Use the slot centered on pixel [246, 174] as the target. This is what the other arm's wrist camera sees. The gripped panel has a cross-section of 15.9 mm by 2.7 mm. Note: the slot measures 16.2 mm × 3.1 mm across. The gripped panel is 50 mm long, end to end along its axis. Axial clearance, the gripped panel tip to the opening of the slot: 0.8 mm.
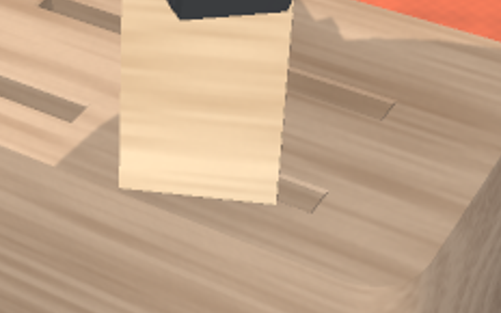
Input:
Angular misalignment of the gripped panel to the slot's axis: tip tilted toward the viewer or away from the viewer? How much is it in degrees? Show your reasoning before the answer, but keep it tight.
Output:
If it were straight, the gripped panel would be seen about 47° from end-on
It's seen about 55° from end-on
Its back end leans 55 - 47 = 8° away from the viewer, so its tip points toward the viewer
Answer: 8° toward
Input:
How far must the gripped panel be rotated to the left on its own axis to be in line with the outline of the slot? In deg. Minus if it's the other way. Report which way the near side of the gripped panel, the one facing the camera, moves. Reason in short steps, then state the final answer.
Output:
Across its tip, its midline runs from (121, 181) to (276, 198)
Matched to the slot, that would run from (132, 165) to (267, 216)
So it's rolled about 24° to the right
Answer: +24
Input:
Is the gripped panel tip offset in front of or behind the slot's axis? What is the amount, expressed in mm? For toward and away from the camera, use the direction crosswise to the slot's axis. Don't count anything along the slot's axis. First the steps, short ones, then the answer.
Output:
Tip at (198, 190), slot at (246, 174)
Gap along the axis ≈ 0.8 mm
Pushed straight in, it lands at (198, 195)
Its miss has a component of 19.7 px toward the viewer
Scale that way ≈ 6.68 px/mm
Offset = 19.7 / 6.68 = 2.9 mm
Answer: 2.9 mm in front
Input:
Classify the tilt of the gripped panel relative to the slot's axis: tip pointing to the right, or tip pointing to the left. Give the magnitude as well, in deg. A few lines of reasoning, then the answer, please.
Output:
Tip at (198, 190)
10 mm back along its center line: (202, 106)
If it were straight, that would be at (194, 115)
The difference has a component of 8.4 px to the right
At about 10.3 px/mm, that's 8.4 / 10.3 = 0.8 mm
Its back end leans asin(0.8 / 10) = 5° that way, so its tip points to the left
Answer: 5° left
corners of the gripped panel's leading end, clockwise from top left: (123, 174), (277, 190), (275, 206), (118, 189)
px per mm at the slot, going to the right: 9.8
